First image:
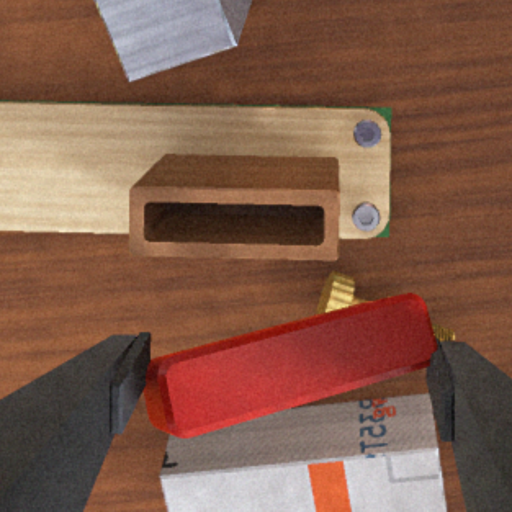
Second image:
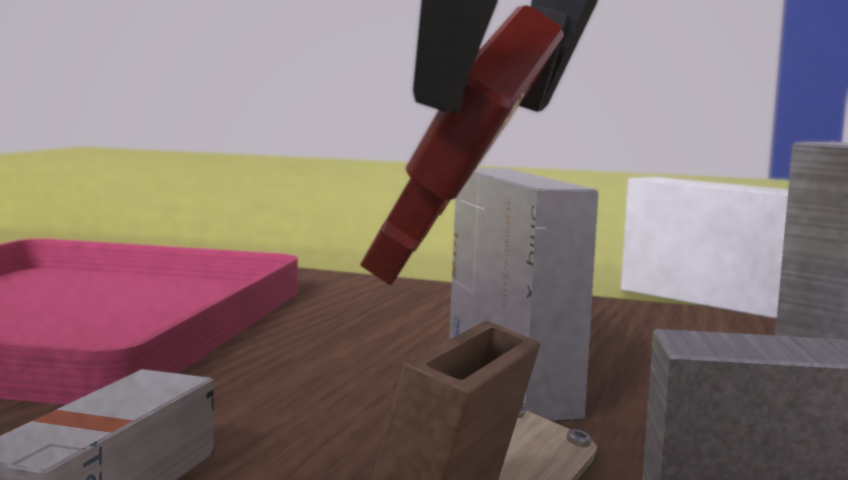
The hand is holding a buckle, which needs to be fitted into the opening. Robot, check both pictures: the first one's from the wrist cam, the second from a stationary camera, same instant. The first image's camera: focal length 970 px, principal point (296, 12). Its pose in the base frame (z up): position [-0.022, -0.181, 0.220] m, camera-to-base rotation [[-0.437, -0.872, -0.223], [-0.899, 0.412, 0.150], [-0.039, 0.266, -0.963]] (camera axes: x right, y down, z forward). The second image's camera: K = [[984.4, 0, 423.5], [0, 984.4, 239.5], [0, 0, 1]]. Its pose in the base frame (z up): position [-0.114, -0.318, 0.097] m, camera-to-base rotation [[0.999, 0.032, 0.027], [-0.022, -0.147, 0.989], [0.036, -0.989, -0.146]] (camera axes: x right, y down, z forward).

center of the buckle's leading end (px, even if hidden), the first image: (236, 364)

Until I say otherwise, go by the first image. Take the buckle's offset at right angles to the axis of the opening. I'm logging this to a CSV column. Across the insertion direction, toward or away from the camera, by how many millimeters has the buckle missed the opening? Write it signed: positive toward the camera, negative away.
-19

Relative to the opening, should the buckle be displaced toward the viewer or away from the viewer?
Toward the viewer

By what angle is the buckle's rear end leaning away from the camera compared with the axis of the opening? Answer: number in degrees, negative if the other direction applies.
-26
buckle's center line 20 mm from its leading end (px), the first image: (260, 363)
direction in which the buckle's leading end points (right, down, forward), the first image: [-0.25, 0.34, 0.91]
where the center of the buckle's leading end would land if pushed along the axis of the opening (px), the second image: (383, 316)
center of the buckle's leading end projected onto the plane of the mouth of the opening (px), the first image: (245, 329)

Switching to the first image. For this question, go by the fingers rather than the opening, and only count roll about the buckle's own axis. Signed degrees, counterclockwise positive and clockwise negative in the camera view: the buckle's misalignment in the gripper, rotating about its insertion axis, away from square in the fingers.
16°
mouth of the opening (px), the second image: (478, 351)

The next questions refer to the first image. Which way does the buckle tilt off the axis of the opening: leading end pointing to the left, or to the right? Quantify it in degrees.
9° left

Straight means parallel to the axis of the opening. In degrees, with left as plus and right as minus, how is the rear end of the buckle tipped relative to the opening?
-9°

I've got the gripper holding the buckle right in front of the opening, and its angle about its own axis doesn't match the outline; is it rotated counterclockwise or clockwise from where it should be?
It's rotated 13° counterclockwise from where it should be.

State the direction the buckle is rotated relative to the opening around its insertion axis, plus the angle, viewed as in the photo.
counterclockwise, 13°
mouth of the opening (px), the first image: (233, 223)
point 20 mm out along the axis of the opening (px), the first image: (222, 250)
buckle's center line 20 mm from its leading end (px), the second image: (448, 164)
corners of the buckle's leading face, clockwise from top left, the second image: (417, 190), (445, 208), (391, 286), (358, 265)
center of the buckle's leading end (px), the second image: (404, 235)
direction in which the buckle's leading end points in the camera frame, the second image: [-0.43, 0.68, 0.60]
